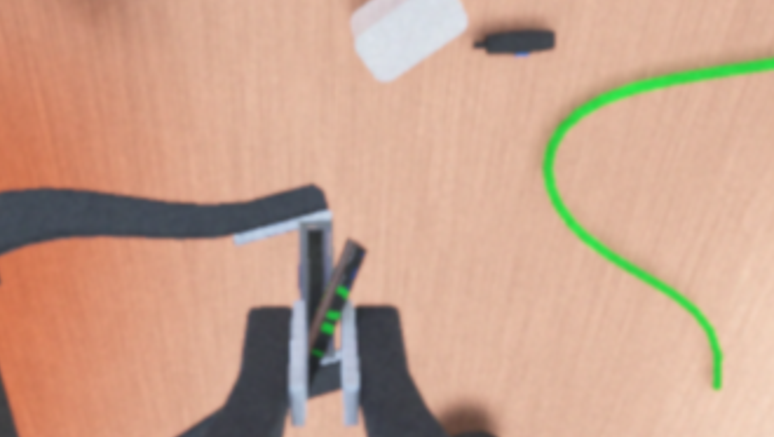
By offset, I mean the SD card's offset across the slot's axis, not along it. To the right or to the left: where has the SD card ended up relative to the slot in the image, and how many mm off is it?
To the right, 1.2 mm
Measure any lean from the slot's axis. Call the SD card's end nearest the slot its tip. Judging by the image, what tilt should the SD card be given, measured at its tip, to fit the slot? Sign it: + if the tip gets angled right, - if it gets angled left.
-2°
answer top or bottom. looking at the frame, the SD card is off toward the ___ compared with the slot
bottom
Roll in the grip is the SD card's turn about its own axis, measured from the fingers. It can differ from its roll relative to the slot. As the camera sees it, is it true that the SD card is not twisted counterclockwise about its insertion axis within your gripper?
Yes
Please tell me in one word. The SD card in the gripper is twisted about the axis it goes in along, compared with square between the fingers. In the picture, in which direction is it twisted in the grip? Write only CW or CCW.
CW
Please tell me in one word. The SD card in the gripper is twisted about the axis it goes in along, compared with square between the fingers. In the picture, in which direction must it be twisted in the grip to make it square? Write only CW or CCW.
CCW
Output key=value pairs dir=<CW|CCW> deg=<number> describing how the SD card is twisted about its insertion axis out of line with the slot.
dir=CW deg=23
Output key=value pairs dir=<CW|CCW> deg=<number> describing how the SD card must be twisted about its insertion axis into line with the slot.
dir=CCW deg=23
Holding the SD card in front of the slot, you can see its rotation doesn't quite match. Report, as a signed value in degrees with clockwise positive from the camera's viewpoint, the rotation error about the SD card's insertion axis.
+23 degrees
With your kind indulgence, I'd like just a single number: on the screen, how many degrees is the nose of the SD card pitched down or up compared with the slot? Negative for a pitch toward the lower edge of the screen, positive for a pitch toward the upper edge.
+7°
